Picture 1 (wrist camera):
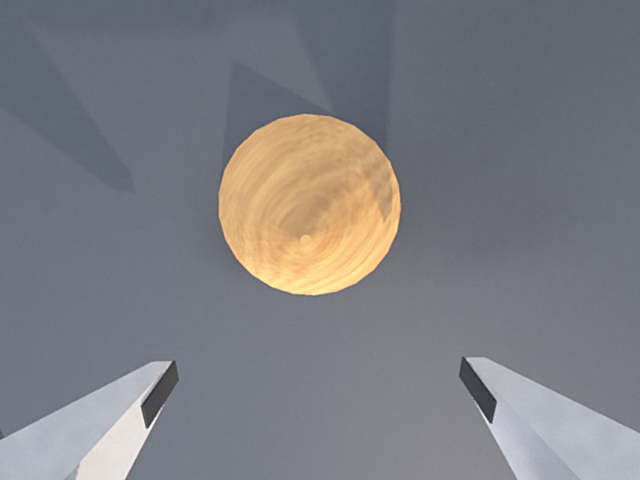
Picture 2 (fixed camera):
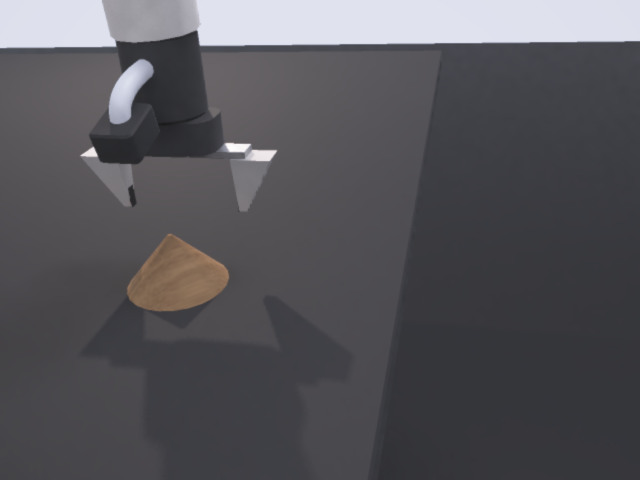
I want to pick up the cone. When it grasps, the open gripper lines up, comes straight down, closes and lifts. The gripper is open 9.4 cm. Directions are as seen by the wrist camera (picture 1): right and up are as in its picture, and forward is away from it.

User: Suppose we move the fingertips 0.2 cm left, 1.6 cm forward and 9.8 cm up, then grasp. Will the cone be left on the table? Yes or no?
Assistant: Yes

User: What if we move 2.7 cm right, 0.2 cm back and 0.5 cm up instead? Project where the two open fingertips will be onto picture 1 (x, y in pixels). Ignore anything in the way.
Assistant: (258, 356) and (546, 353)

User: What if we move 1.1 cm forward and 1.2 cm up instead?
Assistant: (192, 325) and (445, 322)

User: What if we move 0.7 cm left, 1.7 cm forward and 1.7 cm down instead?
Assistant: (182, 391) and (420, 388)

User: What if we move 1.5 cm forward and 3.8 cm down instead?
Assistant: (196, 451) and (439, 447)
